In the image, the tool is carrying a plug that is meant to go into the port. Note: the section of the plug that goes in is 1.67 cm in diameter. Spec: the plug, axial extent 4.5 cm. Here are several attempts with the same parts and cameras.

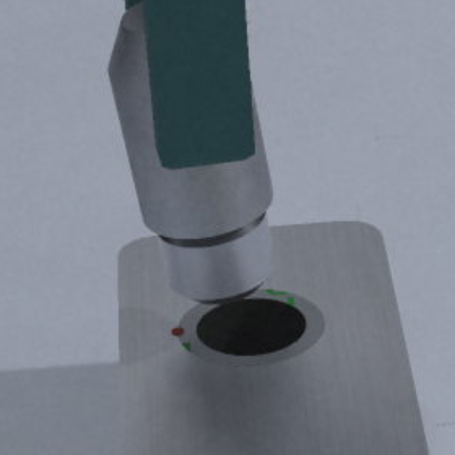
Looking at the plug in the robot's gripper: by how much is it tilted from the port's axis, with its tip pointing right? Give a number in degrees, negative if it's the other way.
7

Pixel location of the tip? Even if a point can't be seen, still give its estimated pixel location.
[225, 284]

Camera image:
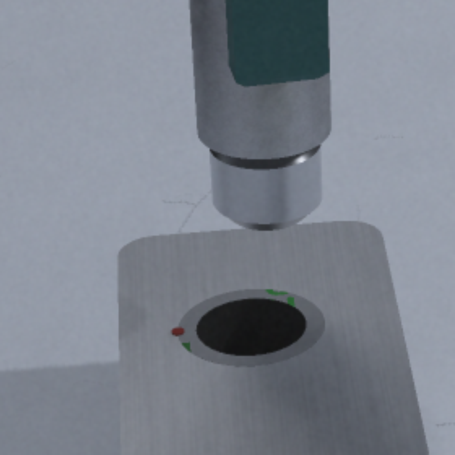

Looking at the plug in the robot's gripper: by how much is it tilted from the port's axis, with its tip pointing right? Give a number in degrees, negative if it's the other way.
-1

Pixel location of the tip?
[268, 212]

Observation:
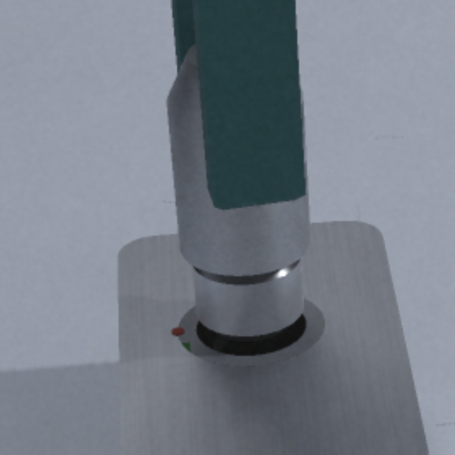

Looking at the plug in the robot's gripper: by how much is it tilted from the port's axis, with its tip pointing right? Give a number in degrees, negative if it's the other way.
0

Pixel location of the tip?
[251, 321]

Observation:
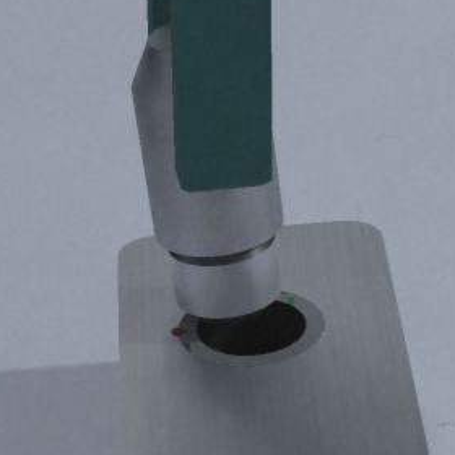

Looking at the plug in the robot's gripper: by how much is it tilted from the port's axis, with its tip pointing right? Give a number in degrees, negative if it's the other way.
3

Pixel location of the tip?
[230, 305]

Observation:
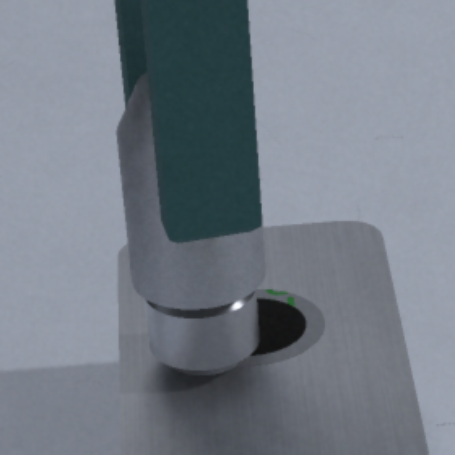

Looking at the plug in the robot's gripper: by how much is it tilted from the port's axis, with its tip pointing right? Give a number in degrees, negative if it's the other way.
0

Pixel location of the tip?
[205, 354]

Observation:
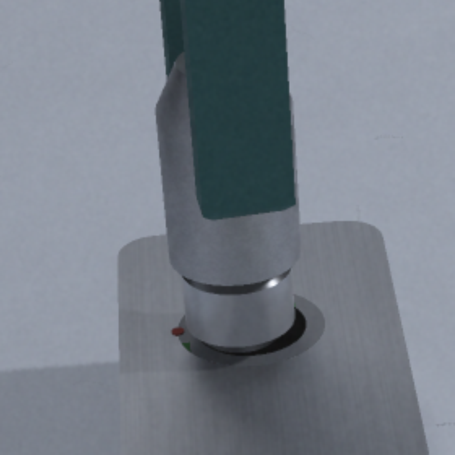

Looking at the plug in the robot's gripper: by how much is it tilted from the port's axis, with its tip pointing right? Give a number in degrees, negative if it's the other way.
0

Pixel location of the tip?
[241, 332]

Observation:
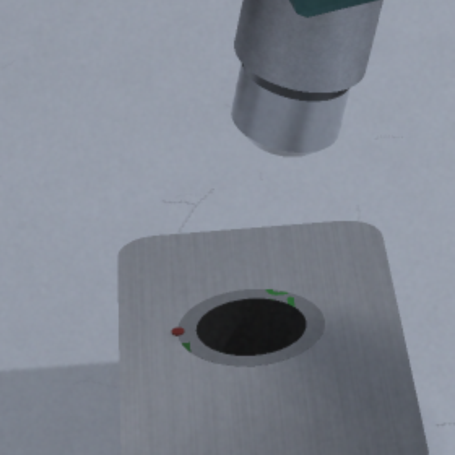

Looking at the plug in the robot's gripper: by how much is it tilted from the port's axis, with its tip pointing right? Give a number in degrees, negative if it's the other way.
-14

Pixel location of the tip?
[282, 135]

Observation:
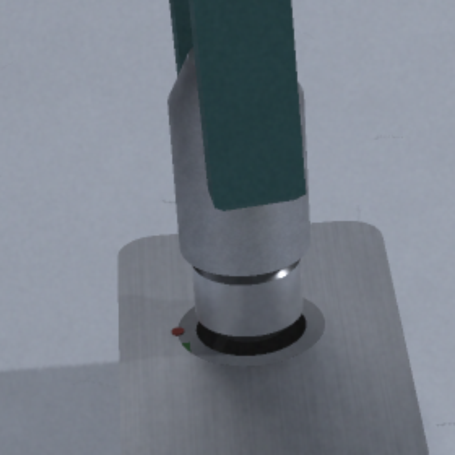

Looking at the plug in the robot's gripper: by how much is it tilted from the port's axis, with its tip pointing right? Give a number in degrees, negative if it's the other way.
0

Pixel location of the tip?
[250, 322]
